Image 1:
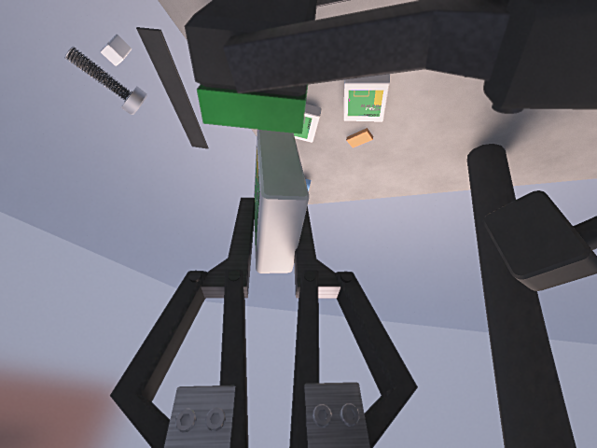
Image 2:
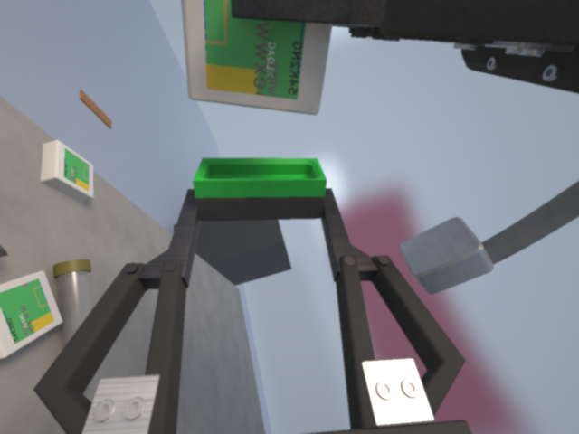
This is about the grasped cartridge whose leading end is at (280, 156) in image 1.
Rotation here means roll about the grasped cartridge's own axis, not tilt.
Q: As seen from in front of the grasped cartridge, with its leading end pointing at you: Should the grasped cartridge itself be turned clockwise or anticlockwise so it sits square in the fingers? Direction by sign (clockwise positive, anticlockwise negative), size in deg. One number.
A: 5
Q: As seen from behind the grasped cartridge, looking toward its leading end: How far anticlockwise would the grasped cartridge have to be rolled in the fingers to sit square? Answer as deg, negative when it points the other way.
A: 5
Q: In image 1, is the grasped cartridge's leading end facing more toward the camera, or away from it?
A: toward
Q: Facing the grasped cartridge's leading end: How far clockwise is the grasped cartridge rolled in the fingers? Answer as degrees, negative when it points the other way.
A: -5
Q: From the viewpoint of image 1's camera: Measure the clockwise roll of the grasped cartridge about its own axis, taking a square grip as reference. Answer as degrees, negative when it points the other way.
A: -5
